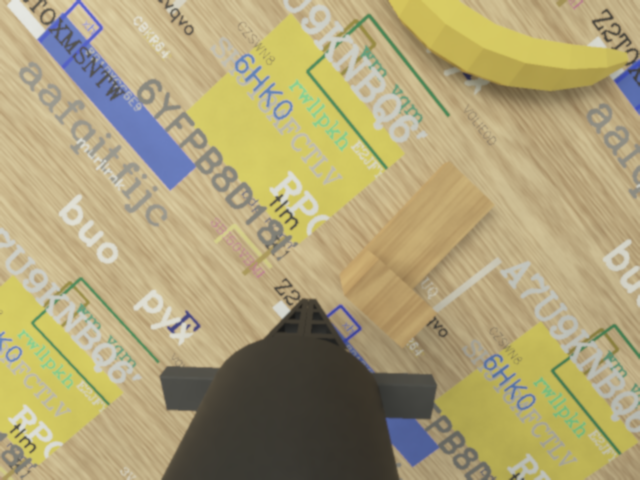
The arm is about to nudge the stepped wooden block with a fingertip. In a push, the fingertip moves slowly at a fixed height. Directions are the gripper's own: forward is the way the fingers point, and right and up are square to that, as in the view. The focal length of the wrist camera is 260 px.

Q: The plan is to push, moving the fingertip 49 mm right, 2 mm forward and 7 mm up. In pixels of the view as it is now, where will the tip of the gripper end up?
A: (389, 295)

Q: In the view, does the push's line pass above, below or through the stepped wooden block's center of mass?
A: Below it

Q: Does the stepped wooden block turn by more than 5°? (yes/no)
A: yes

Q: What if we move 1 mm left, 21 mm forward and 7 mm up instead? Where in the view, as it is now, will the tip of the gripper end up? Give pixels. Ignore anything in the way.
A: (309, 279)

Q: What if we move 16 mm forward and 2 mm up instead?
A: (310, 288)
